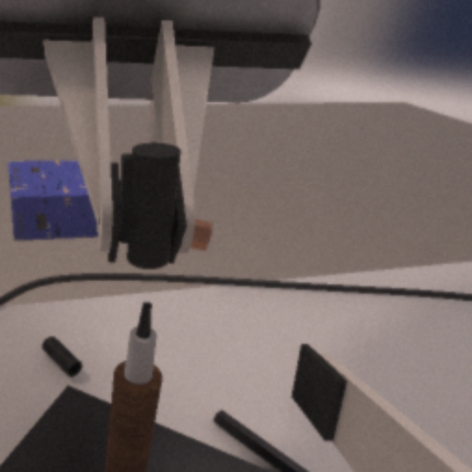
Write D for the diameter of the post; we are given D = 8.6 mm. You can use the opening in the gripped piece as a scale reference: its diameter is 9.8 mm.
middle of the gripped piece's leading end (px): (147, 259)
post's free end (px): (147, 304)
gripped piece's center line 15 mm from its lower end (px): (151, 207)

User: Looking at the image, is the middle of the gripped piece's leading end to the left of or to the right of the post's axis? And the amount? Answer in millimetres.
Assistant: 1.4 mm left

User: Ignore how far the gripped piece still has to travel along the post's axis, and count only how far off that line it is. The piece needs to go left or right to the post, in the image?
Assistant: Right
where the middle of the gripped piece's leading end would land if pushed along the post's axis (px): (144, 290)
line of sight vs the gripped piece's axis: 61°

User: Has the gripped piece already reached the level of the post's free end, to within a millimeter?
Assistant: no

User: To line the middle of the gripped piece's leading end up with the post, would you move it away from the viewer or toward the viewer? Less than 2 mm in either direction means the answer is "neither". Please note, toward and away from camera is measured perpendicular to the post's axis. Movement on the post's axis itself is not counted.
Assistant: toward
